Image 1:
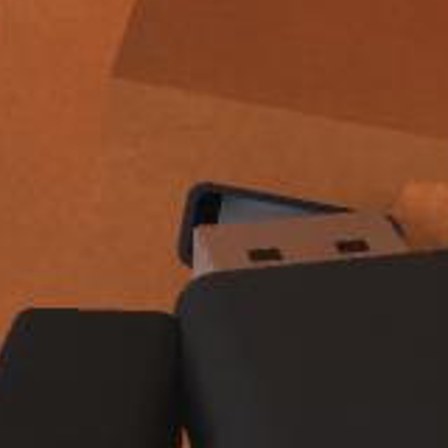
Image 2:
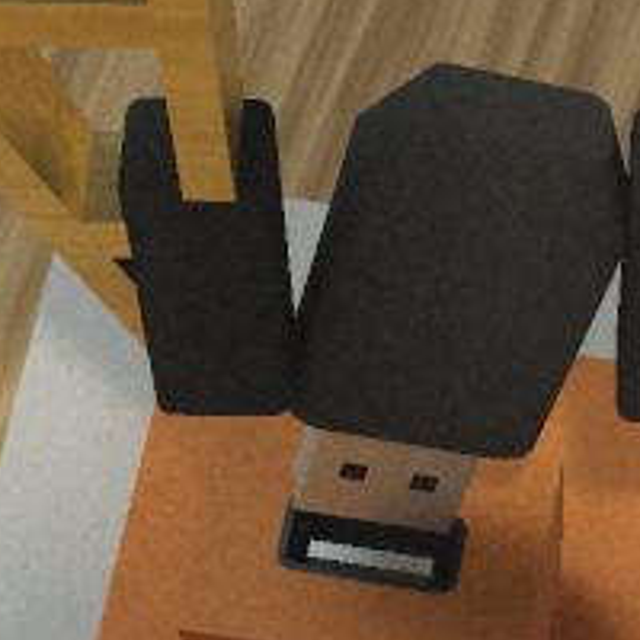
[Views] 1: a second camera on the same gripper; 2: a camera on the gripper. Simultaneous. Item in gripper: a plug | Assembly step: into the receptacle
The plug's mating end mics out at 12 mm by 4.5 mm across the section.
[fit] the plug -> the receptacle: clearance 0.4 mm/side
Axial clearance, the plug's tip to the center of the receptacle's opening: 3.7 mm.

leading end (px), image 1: [288, 251]
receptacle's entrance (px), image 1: [290, 242]
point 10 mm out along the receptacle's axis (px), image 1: [276, 339]
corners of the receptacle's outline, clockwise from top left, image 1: [199, 189], [395, 226], [379, 294], [185, 258]
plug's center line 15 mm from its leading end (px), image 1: [346, 354]
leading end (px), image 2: [371, 499]
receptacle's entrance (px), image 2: [371, 542]
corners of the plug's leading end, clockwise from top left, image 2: [293, 462], [448, 488], [448, 535], [292, 510]
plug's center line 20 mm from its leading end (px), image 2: [438, 325]
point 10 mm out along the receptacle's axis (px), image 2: [362, 485]
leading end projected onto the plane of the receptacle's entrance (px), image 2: [374, 520]
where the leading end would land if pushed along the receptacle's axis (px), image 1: [292, 217]
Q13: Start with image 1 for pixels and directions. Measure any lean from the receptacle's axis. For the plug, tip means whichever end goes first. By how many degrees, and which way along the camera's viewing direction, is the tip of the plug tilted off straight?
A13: 14° away from the camera
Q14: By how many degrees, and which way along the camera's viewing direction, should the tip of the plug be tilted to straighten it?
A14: 14° toward the camera
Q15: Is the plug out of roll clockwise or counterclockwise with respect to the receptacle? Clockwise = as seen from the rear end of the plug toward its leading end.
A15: counterclockwise
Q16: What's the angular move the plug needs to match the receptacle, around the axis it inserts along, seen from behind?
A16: 9 degrees clockwise
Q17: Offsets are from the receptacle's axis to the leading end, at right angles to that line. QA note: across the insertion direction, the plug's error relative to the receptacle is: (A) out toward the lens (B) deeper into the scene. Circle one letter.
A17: A
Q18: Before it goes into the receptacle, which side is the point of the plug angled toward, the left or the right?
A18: It's angled toward the left.
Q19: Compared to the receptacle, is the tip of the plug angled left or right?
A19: Left.
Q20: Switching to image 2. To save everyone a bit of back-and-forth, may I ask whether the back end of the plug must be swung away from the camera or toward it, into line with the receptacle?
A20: Toward
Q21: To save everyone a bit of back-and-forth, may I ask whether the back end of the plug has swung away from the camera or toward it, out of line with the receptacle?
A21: Away
